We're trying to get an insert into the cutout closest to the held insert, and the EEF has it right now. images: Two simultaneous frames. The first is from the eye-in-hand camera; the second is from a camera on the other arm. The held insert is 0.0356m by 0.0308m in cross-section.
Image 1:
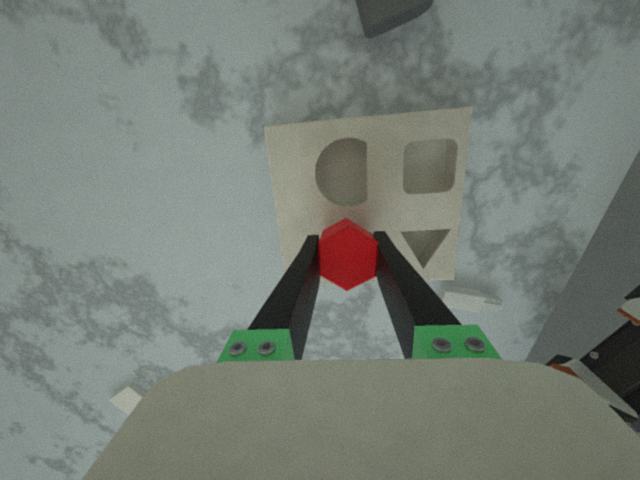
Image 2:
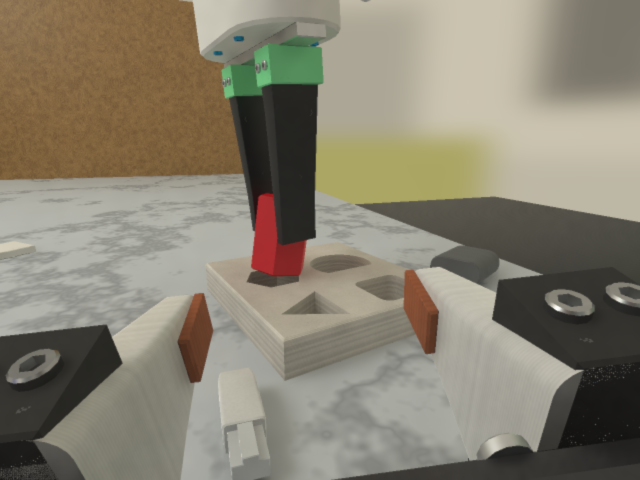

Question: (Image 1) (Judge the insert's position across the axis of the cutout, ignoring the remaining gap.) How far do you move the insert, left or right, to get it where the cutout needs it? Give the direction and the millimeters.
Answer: 4.1 mm right
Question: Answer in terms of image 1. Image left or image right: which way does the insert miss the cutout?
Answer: Image left
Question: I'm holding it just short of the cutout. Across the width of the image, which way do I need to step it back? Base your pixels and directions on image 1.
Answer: To the right.
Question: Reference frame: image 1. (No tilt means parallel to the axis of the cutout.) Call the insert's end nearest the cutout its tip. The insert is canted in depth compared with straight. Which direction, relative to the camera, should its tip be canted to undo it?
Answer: Toward the camera
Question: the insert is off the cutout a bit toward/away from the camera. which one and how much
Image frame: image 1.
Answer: toward, 4.8 mm
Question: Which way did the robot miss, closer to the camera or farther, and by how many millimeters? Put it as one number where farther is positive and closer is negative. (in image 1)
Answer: -4.8 mm
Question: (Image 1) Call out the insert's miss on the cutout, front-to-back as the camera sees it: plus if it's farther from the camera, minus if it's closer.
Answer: -4.8 mm
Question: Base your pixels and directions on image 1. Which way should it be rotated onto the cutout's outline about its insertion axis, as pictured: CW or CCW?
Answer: CCW
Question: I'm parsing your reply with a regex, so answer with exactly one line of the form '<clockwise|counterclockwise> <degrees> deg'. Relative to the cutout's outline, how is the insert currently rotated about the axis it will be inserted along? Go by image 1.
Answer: clockwise 5 deg
